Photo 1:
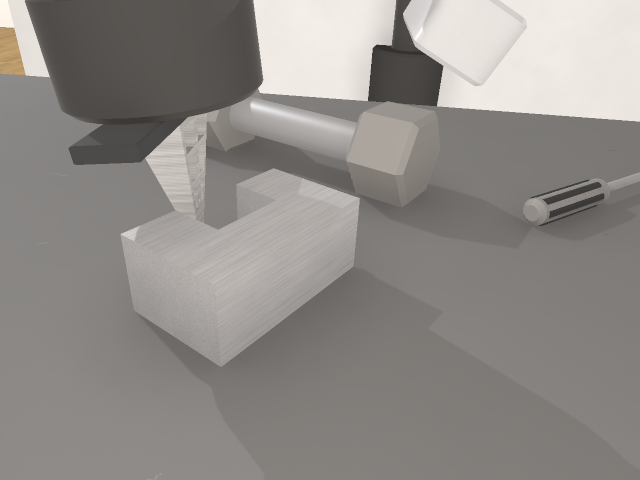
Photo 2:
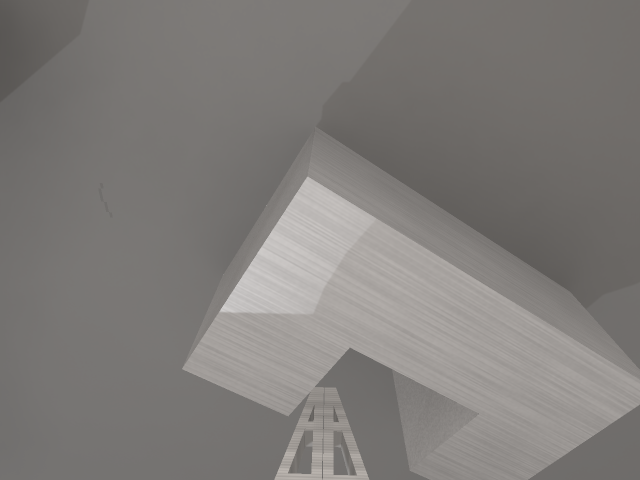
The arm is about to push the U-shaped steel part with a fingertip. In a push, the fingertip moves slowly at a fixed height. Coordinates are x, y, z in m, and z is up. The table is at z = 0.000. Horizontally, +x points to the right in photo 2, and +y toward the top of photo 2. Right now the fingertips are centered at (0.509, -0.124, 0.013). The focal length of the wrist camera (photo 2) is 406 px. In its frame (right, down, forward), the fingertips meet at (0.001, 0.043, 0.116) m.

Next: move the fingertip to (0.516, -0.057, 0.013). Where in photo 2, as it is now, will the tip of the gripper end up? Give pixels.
(359, 164)

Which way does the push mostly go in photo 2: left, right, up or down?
up

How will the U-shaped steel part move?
It slides, and turns clockwise by about 50° (seen from above).

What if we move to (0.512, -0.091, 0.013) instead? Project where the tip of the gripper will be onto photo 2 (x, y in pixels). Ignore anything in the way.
(333, 297)
